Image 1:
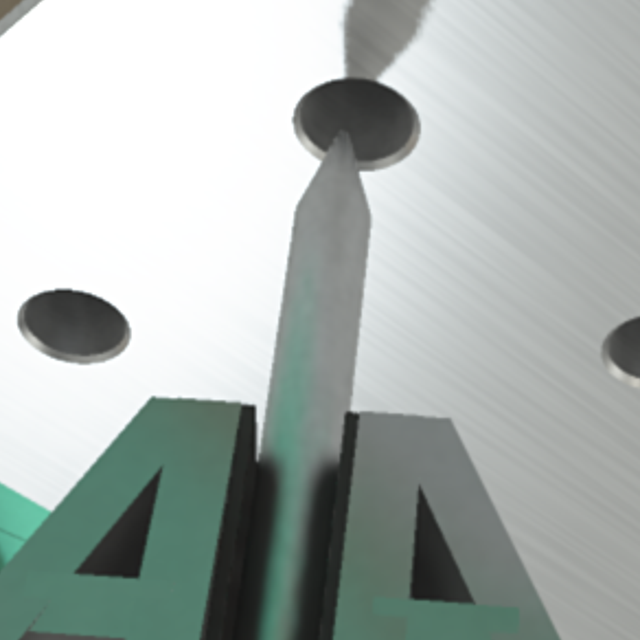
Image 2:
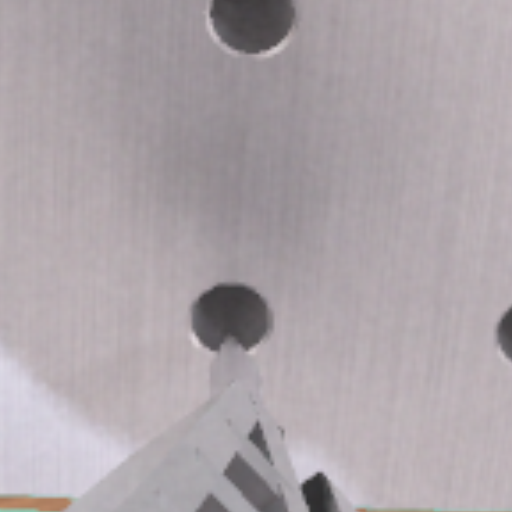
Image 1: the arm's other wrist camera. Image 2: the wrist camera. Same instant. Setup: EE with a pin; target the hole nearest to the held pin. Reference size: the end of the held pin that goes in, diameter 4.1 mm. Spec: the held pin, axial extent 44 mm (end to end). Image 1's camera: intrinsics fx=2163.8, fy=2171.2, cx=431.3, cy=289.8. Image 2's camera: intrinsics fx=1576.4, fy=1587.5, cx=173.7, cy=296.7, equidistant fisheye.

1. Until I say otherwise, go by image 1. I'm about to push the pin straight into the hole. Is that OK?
Yes. It's lined up and straight, so push it straight in.
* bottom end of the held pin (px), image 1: [343, 134]
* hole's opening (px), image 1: [356, 125]
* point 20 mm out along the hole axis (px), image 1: [321, 409]
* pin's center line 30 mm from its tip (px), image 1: [284, 596]
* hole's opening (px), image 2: [230, 321]
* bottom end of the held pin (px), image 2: [230, 338]
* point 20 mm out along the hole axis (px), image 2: [242, 448]
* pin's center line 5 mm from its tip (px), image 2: [232, 367]
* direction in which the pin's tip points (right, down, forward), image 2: [-0.01, -0.43, 0.90]
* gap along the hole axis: 1.4 mm
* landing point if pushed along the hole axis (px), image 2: [229, 330]
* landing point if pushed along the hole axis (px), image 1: [345, 117]
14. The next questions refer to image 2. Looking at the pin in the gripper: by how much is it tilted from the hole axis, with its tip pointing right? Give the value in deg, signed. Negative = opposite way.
0
